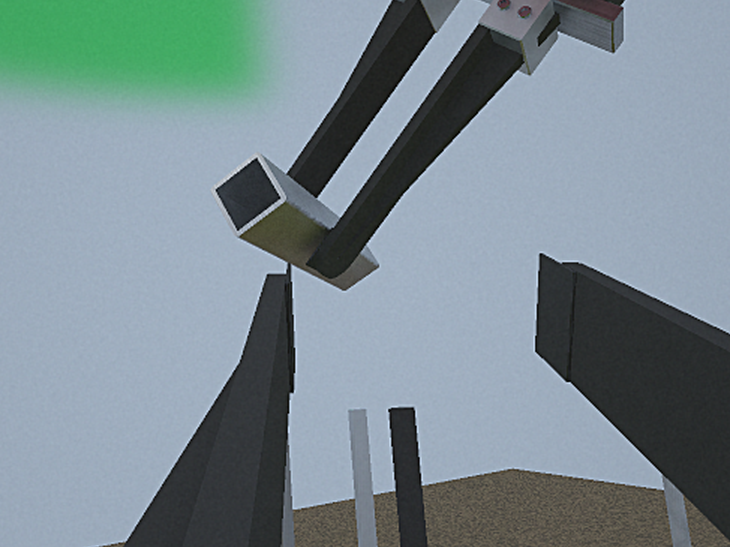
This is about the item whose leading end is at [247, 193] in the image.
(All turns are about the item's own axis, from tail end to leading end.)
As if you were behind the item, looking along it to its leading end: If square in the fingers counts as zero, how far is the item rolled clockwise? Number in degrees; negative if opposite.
-20

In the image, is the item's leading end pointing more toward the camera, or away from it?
Toward

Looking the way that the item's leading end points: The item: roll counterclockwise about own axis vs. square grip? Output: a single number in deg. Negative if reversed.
20

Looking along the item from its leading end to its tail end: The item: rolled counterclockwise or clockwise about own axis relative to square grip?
Clockwise
